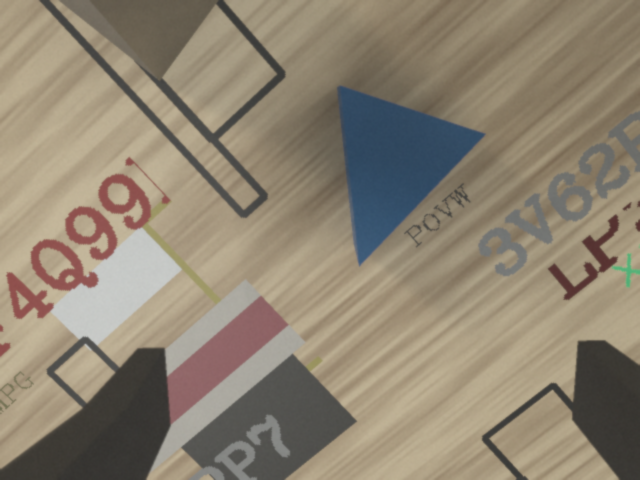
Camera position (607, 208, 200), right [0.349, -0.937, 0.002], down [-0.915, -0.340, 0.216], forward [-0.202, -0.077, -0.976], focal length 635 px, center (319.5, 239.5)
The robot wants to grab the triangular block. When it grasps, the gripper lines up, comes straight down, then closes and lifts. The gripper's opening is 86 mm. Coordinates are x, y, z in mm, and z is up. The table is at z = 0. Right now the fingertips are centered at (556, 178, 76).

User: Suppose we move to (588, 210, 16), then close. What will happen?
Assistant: A finger hits the triangular block on the way in.

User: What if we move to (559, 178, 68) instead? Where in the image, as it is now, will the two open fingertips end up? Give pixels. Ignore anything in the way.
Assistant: (181, 358) and (568, 351)
